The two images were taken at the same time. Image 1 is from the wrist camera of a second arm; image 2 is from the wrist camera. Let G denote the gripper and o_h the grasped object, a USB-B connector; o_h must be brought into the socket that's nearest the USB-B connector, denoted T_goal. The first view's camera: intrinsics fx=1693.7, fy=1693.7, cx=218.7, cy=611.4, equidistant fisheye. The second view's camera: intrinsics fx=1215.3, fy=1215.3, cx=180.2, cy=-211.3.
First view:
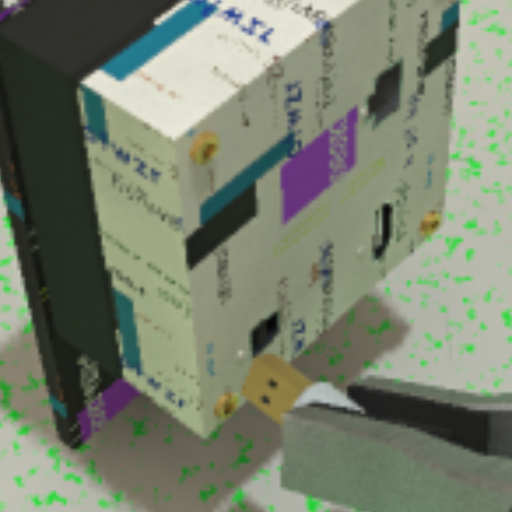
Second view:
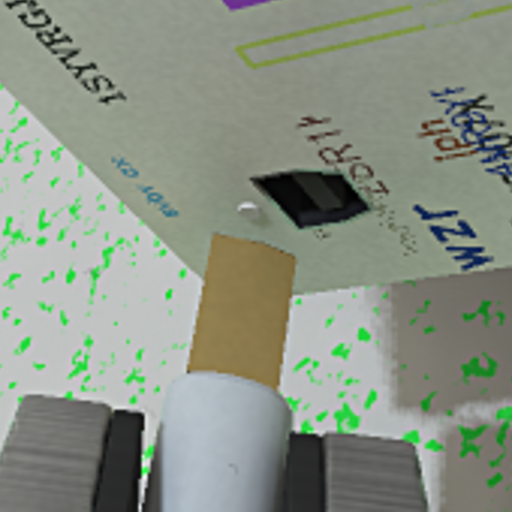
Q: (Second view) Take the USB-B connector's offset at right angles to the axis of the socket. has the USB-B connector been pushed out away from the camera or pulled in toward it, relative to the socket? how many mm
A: pushed out away from the camera, 4.4 mm
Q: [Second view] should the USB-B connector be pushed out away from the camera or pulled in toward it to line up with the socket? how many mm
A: pulled in toward the camera, 4.4 mm
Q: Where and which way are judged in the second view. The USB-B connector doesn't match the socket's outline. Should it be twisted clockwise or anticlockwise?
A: anticlockwise
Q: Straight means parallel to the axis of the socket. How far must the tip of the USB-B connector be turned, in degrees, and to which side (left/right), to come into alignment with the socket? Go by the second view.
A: 3 degrees, left
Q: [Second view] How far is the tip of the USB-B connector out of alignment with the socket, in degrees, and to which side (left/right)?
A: 3 degrees, right
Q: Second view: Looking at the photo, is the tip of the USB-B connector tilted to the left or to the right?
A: To the right.
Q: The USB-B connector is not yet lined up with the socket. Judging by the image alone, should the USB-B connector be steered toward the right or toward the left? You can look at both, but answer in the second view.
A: Toward the right
